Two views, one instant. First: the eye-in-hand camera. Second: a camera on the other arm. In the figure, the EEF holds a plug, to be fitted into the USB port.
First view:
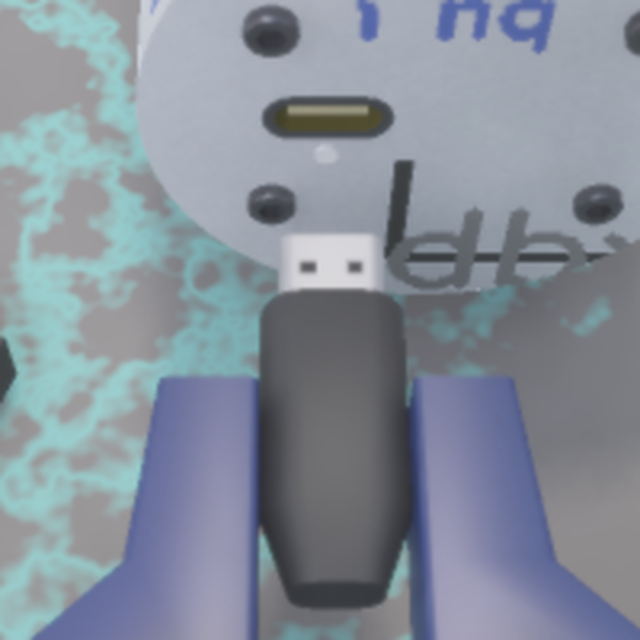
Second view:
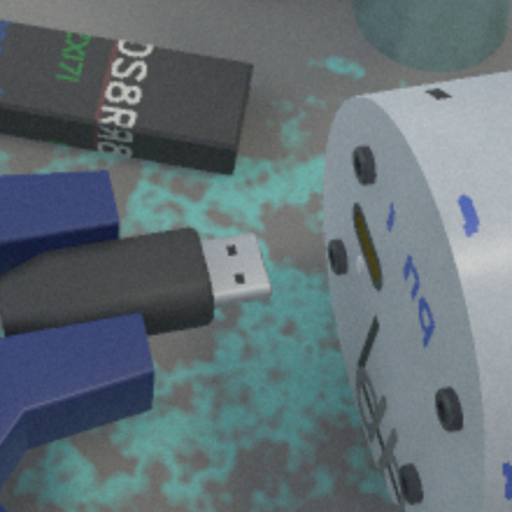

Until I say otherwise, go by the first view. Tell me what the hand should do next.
It's lined up and straight, so slide it straight in.
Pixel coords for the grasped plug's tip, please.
[330, 241]
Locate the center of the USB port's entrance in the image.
[327, 118]
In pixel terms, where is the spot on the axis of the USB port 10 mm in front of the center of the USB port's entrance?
[329, 217]
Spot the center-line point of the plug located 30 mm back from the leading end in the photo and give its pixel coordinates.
[337, 591]
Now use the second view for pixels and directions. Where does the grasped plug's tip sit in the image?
[263, 264]
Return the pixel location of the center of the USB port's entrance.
[367, 246]
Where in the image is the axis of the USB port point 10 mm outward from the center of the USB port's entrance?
[283, 261]
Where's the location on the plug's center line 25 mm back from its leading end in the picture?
[46, 302]
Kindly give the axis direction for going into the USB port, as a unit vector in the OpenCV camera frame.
[0.98, -0.16, 0.11]
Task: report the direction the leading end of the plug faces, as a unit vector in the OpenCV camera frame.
[0.98, -0.16, 0.11]
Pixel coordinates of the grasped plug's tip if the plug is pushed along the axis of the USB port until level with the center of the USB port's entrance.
[367, 246]
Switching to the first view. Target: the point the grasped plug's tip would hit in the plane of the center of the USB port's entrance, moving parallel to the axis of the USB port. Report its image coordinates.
[327, 118]
